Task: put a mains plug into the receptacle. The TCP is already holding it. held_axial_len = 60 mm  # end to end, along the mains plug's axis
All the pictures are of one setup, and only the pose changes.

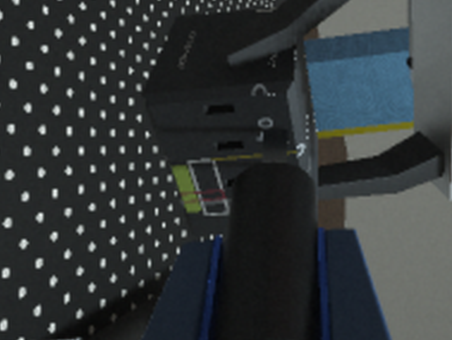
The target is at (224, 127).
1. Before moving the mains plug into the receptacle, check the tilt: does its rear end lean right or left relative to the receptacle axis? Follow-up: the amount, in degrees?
right, 2 deg
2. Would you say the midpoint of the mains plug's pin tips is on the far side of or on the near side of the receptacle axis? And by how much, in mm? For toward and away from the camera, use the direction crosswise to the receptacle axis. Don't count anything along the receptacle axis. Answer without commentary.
far side, 4.6 mm
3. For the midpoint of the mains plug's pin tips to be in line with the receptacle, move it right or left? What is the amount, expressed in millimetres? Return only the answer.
left, 14.3 mm
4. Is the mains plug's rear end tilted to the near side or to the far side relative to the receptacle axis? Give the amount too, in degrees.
near side, 1 deg
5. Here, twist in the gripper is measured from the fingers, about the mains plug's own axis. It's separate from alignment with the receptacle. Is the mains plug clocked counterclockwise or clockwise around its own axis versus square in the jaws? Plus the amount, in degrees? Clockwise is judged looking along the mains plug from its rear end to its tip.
clockwise, 5 deg
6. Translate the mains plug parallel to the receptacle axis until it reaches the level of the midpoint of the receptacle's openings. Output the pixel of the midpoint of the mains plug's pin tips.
(276, 147)

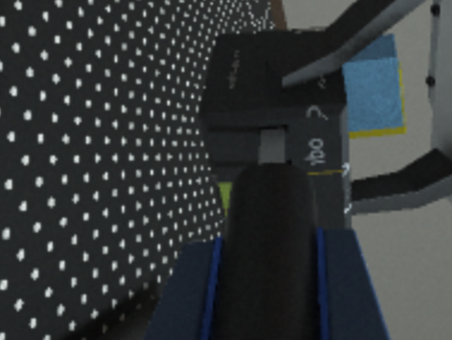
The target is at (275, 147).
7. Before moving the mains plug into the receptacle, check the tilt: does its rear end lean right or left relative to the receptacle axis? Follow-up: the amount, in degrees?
0 deg
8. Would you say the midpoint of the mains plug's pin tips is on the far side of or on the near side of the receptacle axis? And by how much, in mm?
0.0 mm
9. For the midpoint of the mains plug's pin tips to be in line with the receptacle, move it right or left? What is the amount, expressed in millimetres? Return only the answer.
0.0 mm
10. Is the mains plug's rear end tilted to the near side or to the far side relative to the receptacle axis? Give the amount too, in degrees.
0 deg
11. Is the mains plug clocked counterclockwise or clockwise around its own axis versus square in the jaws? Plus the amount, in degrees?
0 deg
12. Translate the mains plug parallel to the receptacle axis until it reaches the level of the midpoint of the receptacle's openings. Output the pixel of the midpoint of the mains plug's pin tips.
(275, 147)

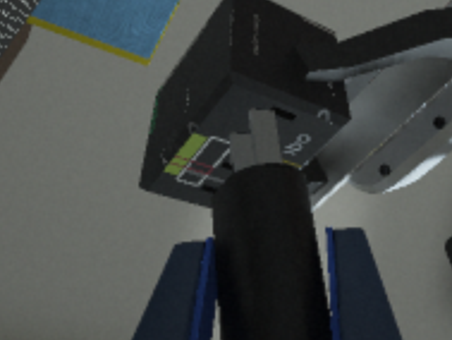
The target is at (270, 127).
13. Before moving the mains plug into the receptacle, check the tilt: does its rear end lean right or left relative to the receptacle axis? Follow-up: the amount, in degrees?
right, 6 deg
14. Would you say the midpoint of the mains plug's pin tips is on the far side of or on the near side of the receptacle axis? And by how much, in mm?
near side, 10.8 mm
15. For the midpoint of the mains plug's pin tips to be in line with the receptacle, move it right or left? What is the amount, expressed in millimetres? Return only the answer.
right, 5.1 mm
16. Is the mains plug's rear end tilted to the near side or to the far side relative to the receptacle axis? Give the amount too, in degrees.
far side, 14 deg
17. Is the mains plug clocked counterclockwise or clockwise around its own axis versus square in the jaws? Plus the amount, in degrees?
clockwise, 32 deg
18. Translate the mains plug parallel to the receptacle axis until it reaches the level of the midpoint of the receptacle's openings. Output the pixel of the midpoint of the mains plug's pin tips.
(250, 101)

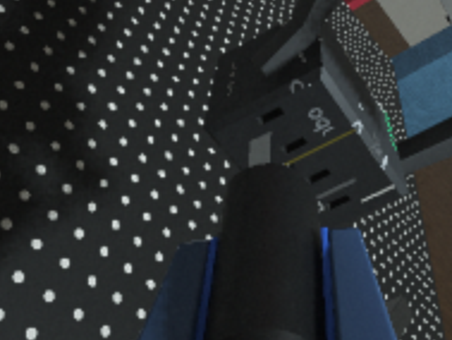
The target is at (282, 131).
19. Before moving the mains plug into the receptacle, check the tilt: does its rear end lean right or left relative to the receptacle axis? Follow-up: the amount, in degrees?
0 deg
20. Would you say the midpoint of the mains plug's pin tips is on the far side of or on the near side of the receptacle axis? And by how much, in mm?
far side, 1.2 mm
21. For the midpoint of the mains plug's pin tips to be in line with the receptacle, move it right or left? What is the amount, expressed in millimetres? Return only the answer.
right, 2.2 mm
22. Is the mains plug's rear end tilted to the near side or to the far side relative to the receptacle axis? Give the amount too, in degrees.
0 deg
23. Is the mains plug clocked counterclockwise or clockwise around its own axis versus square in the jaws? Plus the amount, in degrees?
counterclockwise, 25 deg
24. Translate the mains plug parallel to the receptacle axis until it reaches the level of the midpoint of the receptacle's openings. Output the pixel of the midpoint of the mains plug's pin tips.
(274, 134)

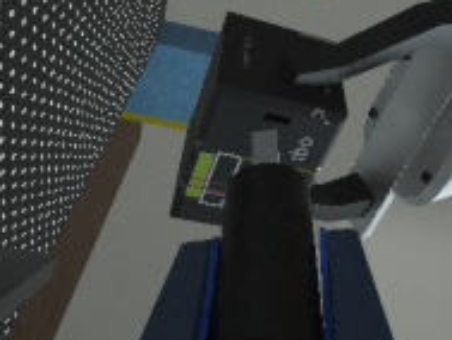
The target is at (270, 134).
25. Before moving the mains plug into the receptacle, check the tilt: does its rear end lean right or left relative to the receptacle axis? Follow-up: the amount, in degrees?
right, 1 deg
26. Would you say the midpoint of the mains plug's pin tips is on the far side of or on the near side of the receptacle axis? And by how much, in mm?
near side, 3.2 mm
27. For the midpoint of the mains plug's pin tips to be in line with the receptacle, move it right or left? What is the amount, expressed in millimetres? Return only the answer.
right, 0.7 mm
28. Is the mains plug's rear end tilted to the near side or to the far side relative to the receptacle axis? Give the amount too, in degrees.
near side, 2 deg
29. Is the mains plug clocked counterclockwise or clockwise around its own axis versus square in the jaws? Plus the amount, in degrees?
0 deg
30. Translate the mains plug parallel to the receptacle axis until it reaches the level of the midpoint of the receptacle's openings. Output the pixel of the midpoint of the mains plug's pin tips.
(268, 126)

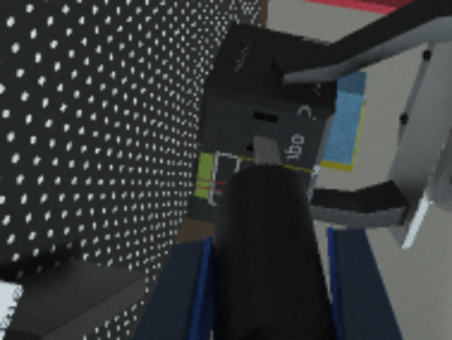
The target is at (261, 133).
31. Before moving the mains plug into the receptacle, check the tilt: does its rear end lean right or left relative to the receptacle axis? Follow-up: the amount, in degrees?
right, 12 deg
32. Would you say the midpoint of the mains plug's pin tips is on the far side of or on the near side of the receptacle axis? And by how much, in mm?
near side, 3.7 mm
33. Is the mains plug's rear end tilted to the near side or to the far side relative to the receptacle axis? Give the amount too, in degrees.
near side, 6 deg
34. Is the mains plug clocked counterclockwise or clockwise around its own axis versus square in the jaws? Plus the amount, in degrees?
clockwise, 30 deg
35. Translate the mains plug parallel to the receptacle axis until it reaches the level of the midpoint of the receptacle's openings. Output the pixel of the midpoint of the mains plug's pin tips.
(263, 124)

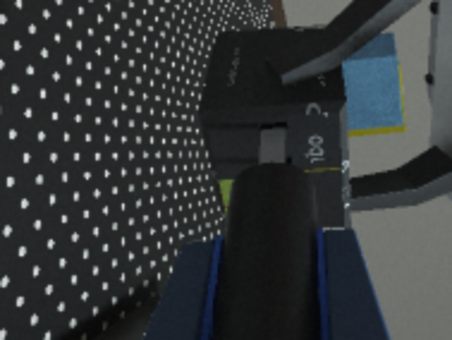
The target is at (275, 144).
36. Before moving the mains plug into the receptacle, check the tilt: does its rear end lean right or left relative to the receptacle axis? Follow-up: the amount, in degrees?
0 deg
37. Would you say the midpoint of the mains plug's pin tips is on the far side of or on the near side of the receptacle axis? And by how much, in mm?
near side, 0.1 mm
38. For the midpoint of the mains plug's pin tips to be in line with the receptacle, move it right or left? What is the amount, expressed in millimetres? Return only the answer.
left, 0.2 mm
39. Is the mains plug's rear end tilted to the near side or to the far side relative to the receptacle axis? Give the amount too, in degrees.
0 deg
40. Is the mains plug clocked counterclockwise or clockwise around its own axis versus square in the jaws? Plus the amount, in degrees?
0 deg
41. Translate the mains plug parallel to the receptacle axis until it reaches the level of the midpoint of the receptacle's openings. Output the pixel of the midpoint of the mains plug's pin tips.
(276, 144)
